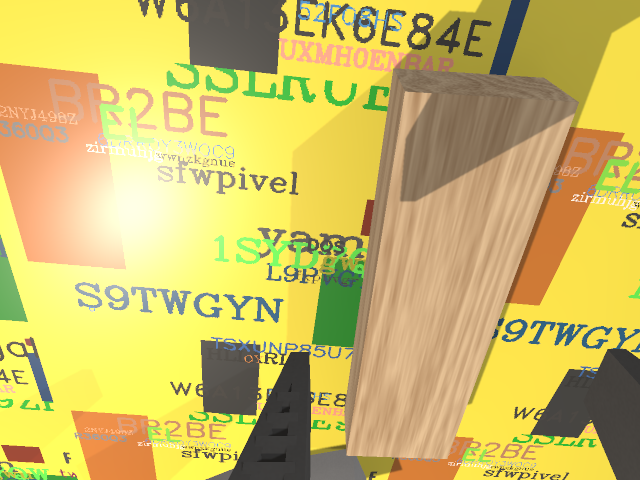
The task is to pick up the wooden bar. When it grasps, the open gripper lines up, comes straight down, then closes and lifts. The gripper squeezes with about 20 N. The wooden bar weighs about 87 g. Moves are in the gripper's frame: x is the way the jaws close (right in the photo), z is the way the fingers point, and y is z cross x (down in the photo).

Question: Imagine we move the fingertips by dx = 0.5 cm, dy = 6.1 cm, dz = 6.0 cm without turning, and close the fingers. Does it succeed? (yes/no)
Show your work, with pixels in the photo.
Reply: Open fingertips: (329, 360) and (487, 358)
Their height above the table: 0.7 cm
Way in: clear.
The fingers overlap it by 1.5 cm from their tips.
Width at the pads: 4.4 cm
Once gripped, the pads press on it head-on.
Weight: about 87 g
Center of mass: (425, 304), 3.3 cm horizontally from the middle of where it's gripped
The pads can hold that.
Answer: yes
